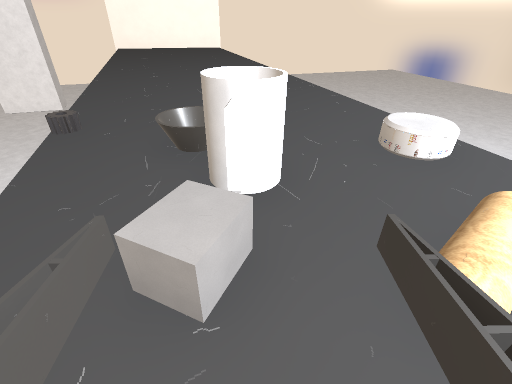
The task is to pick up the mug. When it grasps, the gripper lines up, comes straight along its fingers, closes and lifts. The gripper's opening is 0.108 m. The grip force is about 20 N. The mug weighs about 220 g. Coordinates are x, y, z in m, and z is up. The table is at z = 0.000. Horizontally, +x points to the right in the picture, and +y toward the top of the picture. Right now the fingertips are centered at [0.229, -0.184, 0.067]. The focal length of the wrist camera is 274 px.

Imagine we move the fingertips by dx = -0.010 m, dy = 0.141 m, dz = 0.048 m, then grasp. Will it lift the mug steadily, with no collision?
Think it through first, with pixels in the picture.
Open fingertips: [165, 56] and [310, 58]
Their height above the table: 0.114 m
Way in: clear.
Between the pads: nothing. They close 0.006 m to the side of it.
Answer: No.

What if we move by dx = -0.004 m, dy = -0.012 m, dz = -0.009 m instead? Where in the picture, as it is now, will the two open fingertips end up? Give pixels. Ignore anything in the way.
[90, 271] and [376, 268]

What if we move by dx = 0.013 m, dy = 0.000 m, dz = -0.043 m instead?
[162, 302] and [385, 299]
